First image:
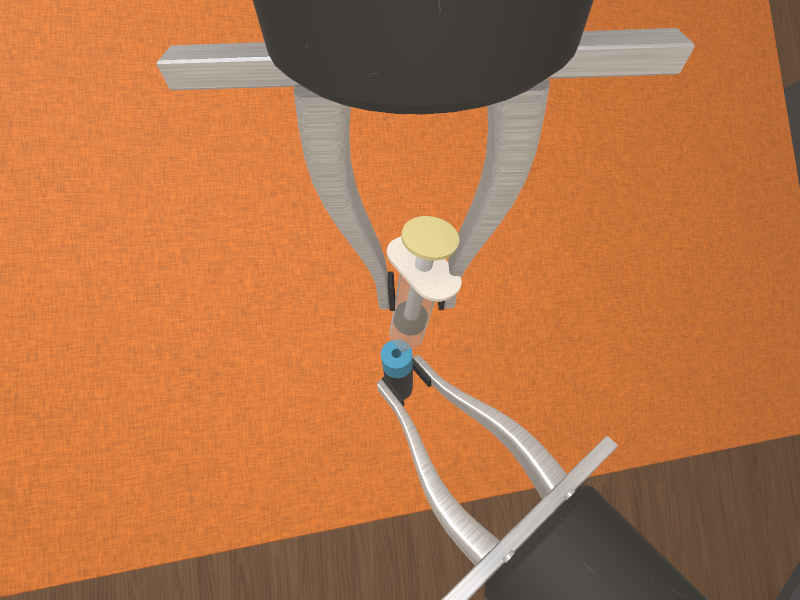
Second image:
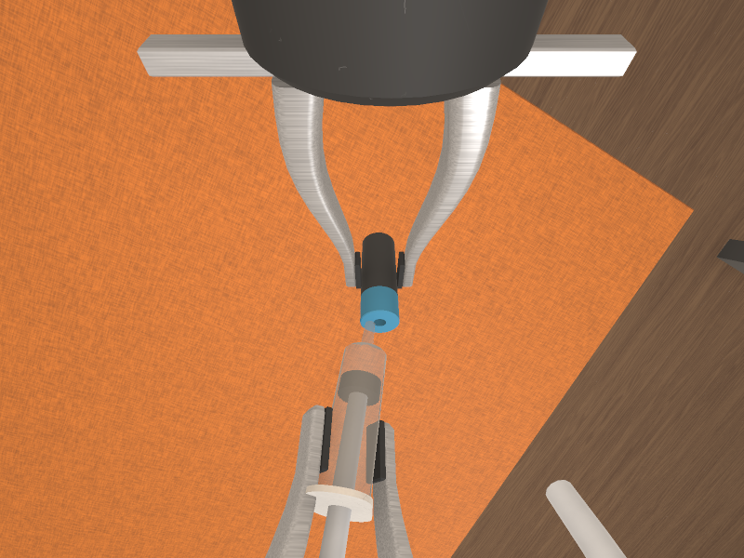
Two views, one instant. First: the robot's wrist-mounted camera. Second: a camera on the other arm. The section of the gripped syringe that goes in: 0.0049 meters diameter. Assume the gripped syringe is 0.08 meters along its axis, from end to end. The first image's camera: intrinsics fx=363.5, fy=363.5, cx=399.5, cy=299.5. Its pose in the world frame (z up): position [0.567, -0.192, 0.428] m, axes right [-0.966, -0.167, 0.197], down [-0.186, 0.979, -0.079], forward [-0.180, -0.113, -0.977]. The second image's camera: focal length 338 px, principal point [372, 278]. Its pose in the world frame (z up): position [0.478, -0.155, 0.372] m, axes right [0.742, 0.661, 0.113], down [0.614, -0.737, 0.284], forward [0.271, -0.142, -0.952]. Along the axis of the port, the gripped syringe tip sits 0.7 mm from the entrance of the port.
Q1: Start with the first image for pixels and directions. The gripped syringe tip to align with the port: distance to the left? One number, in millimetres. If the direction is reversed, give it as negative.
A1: 3.4

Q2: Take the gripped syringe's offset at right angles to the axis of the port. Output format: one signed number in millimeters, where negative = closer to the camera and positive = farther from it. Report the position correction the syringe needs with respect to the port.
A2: -2.0

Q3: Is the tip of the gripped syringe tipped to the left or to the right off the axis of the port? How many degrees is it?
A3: left, 8°

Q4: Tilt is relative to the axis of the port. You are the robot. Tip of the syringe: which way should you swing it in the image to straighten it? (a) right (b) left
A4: a

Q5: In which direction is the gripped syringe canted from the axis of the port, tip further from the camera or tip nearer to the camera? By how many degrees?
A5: nearer, 1°
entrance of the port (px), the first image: [396, 353]
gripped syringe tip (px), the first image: [402, 348]
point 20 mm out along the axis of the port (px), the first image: [395, 334]
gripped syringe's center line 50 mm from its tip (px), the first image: [417, 289]
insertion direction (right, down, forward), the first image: [0.03, 0.57, 0.82]
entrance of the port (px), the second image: [379, 322]
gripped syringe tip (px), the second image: [370, 323]
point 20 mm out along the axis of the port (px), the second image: [380, 366]
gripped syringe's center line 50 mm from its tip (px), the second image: [349, 450]
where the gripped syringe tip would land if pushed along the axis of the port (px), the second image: [370, 322]
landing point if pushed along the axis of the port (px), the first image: [402, 349]

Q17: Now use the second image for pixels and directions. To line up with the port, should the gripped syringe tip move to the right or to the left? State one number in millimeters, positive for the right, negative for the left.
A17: 3.9
